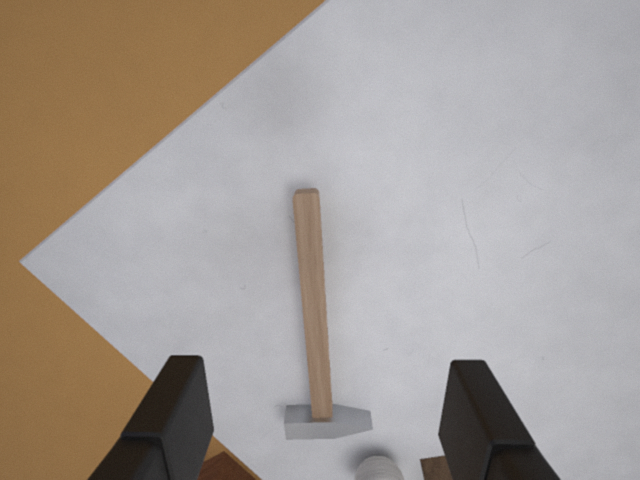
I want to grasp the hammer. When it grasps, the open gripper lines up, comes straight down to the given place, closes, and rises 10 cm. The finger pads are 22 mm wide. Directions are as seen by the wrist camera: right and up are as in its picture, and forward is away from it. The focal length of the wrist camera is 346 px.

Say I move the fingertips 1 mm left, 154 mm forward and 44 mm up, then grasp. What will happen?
The fingers miss it, and close on air.
